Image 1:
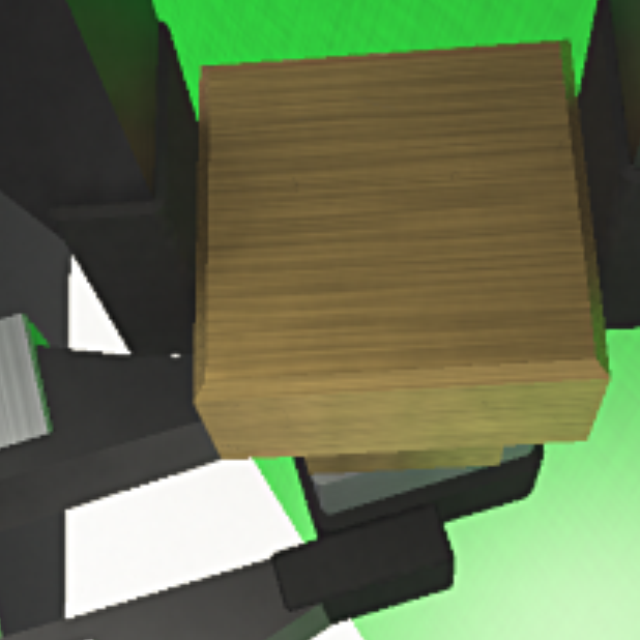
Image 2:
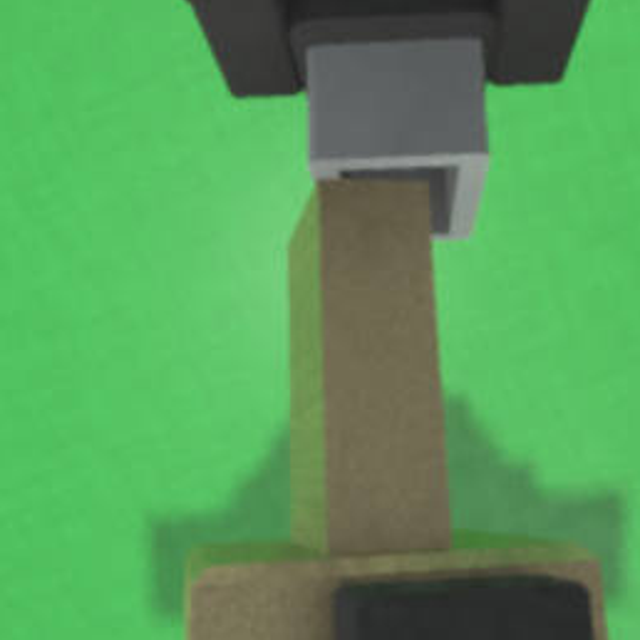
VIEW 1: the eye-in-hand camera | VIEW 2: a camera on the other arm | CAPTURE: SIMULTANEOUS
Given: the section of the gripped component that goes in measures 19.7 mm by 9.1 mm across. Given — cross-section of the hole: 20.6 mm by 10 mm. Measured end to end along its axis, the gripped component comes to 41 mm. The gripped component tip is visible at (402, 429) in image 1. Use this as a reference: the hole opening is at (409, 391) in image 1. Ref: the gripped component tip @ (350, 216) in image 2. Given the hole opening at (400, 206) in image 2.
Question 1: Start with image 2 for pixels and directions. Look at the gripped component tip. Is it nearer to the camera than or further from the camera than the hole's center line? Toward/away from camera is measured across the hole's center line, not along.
nearer

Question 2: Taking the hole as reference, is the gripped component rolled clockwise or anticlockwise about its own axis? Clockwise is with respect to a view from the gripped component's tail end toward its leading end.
clockwise

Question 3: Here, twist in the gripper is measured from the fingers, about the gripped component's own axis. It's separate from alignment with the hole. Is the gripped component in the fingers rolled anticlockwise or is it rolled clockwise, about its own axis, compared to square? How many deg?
0°

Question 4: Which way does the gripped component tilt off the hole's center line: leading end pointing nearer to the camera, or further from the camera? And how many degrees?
0°

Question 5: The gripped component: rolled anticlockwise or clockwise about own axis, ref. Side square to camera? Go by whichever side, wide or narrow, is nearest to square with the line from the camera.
clockwise
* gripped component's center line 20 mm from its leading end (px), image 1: (397, 340)
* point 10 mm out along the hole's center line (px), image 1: (408, 350)
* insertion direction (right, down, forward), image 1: [0.07, 0.31, 0.95]
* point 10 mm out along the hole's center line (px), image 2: (404, 312)
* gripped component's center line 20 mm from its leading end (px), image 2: (359, 445)
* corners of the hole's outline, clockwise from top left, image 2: (338, 170), (460, 164), (449, 234), (354, 238)
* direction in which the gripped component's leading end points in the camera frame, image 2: [-0.04, -0.95, 0.31]
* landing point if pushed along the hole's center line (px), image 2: (350, 200)
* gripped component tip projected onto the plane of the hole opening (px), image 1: (402, 434)
